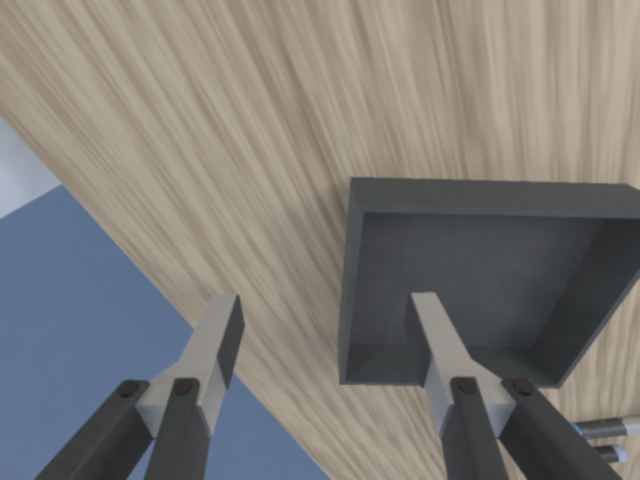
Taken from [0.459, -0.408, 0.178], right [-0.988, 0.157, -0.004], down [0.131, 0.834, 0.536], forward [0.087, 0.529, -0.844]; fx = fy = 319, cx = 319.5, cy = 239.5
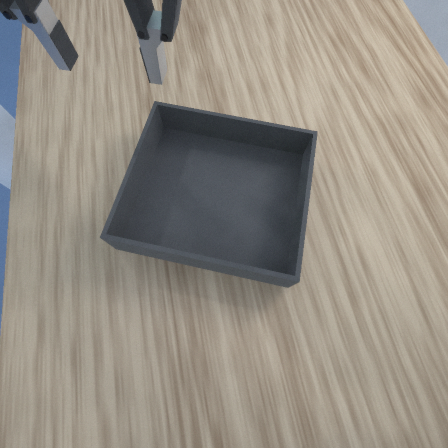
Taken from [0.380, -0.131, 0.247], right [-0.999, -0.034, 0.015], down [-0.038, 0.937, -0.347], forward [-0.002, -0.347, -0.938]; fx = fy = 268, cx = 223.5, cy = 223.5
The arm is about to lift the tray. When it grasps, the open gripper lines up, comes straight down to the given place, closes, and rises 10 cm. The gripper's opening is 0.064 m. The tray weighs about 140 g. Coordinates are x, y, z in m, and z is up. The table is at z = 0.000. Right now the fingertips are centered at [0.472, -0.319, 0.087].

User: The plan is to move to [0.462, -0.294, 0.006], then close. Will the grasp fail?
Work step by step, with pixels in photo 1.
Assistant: Open fingertips: [295, 245] and [395, 244]
Their height above the table: 0.006 m
Way in: clear.
The fingers overlap it by 0.031 m from their tips.
Width at the pads: 0.004 m
Once gripped, the pads press on it head-on.
Weight: about 140 g
Center of mass: [463, 287], 0.085 m horizontally from the middle of where it's gripped
The pads can hold that.
Answer: No.
